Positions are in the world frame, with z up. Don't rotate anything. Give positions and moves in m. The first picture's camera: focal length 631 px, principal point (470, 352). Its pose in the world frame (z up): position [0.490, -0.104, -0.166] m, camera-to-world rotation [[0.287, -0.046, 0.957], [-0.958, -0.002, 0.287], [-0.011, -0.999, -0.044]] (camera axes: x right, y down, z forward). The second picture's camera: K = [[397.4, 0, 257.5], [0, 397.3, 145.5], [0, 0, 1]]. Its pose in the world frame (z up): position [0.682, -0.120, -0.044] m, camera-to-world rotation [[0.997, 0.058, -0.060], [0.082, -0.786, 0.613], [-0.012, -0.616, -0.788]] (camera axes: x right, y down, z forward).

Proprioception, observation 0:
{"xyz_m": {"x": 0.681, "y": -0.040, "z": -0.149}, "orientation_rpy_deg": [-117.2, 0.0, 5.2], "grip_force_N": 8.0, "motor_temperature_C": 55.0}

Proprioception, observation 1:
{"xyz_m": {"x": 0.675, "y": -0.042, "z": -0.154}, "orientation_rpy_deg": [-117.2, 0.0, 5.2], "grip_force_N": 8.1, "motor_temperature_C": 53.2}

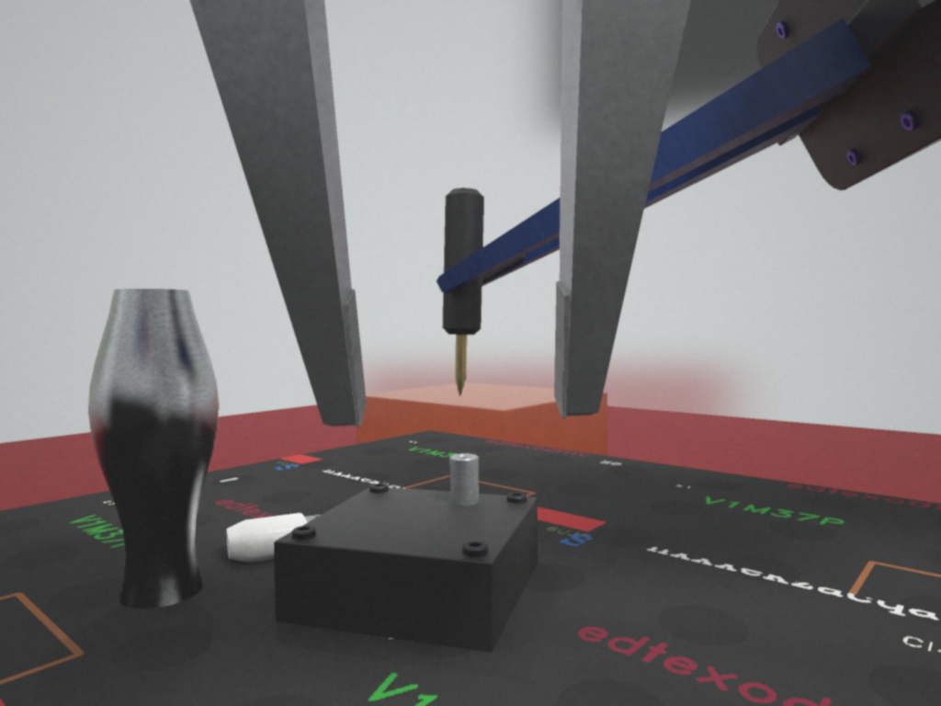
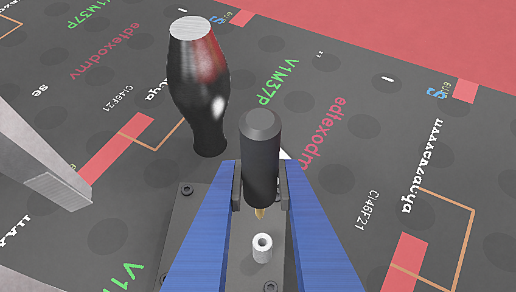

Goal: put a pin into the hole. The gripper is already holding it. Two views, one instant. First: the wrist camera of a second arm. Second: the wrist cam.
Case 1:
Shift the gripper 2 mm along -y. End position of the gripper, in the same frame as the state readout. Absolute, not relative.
{"x": 0.675, "y": -0.044, "z": -0.154}

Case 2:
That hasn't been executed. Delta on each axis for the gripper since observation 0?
{"x": -0.006, "y": -0.002, "z": -0.005}
